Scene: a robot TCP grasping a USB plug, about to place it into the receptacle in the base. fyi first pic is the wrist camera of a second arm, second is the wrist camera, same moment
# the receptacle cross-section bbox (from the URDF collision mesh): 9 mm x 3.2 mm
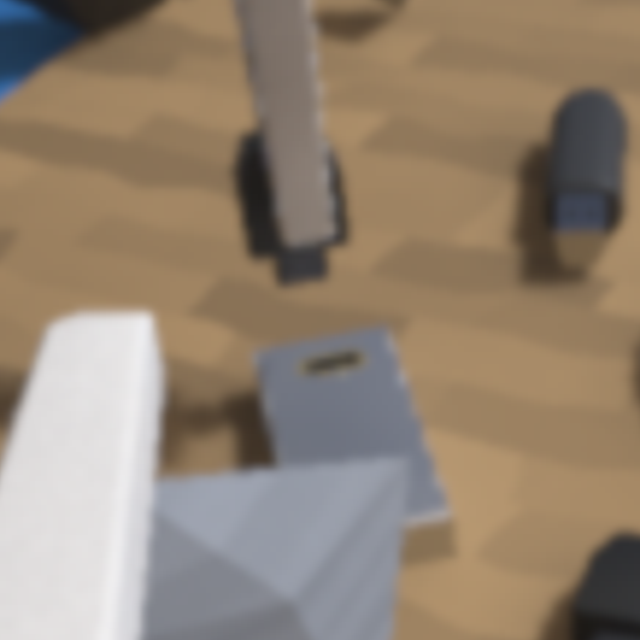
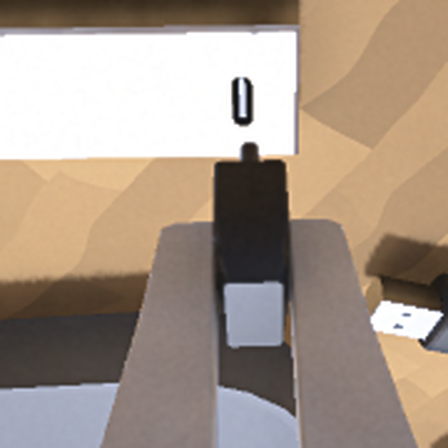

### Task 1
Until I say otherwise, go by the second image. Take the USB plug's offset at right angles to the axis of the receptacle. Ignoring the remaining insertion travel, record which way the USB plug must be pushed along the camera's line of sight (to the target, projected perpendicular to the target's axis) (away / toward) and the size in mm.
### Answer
Away, 2 mm
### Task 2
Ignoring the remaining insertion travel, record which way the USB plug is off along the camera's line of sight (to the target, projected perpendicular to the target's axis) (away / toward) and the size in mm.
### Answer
Toward, 2 mm
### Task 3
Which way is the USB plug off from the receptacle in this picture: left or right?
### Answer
right
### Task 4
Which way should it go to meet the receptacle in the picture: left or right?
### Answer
Left
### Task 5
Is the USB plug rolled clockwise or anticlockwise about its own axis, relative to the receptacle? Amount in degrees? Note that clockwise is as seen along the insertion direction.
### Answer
0°
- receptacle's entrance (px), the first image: [331, 363]
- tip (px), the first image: [303, 280]
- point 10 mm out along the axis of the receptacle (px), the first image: [324, 310]
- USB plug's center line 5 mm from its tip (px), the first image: [298, 251]
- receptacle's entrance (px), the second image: [242, 101]
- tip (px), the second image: [249, 164]
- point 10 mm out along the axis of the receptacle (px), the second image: [241, 150]
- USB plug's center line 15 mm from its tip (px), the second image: [252, 253]
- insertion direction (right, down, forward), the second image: [-0.01, -0.78, 0.63]
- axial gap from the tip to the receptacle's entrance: 15 mm
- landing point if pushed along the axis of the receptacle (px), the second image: [250, 88]
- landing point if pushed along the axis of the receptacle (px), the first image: [315, 361]
